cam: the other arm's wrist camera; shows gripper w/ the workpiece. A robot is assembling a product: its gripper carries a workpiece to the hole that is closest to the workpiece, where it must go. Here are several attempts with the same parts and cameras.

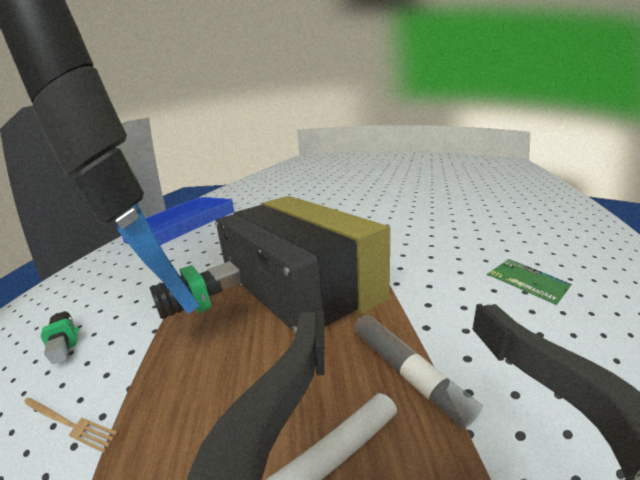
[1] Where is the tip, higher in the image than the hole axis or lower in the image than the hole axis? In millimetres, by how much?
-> 0 mm
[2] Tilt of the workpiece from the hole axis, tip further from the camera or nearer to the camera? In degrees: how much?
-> 0°
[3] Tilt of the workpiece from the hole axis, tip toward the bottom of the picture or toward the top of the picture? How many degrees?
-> 0°
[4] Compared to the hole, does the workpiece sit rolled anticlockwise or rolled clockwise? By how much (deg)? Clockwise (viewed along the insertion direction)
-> 0°
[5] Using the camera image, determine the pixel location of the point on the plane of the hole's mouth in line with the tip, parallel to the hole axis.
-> (262, 263)

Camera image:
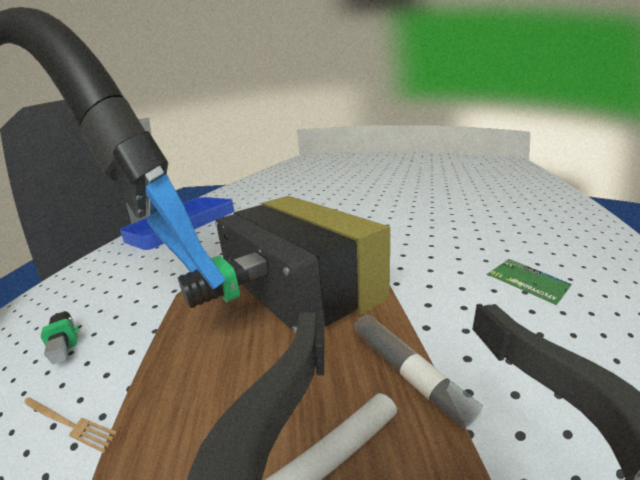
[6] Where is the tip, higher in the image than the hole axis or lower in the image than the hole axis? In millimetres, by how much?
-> 0 mm
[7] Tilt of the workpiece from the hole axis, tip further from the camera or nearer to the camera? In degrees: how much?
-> 0°
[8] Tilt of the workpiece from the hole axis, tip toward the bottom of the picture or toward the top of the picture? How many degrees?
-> 0°
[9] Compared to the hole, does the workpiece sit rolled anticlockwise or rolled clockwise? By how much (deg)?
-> 1° clockwise
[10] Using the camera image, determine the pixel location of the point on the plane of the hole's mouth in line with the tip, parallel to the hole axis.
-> (262, 263)

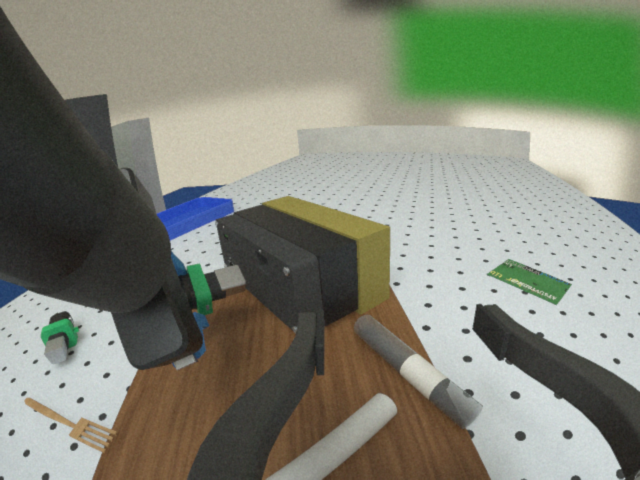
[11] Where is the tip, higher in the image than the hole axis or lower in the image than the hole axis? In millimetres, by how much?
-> 6 mm lower
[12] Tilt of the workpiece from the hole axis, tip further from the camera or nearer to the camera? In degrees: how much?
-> 2° nearer
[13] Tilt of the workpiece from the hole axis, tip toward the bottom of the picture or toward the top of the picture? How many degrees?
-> 6° down
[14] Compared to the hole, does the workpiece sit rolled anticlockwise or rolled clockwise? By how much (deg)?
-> 24° clockwise
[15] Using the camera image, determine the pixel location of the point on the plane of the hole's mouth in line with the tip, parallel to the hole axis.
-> (263, 270)
